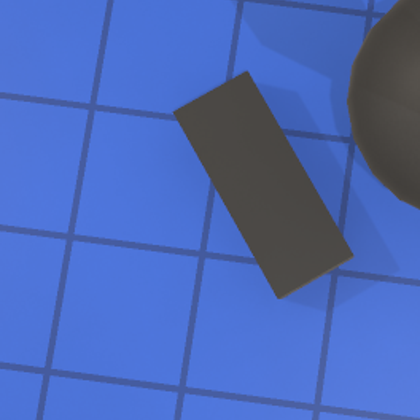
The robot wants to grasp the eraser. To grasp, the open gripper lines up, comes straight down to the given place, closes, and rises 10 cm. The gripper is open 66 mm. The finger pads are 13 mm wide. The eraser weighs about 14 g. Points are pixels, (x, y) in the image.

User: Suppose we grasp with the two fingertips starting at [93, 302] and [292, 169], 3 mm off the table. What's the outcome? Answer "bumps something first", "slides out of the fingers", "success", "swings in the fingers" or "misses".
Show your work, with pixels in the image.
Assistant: Way in: a finger hits the eraser at [283, 142].
Answer: bumps something first
